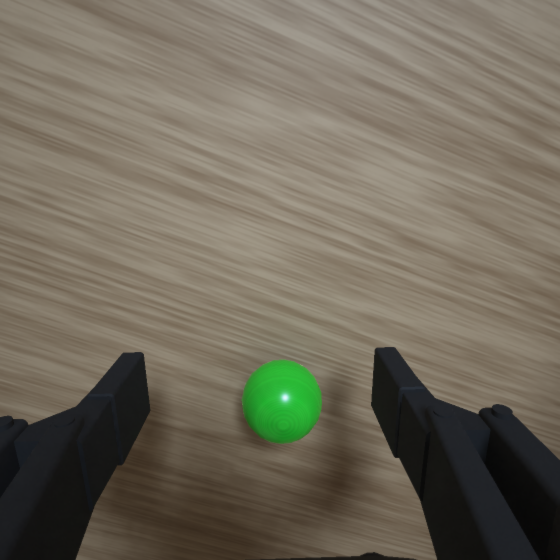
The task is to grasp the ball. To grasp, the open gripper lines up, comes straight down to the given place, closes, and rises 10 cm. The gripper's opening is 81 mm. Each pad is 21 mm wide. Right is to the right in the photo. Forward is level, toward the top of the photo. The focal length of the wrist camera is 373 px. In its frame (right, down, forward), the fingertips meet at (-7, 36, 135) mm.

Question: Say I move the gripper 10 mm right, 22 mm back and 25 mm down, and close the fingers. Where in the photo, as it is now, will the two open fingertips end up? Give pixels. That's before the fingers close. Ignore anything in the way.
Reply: (193, 396) and (376, 392)

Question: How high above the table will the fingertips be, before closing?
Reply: 21 mm

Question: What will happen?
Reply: It's held firmly, and lifts cleanly.
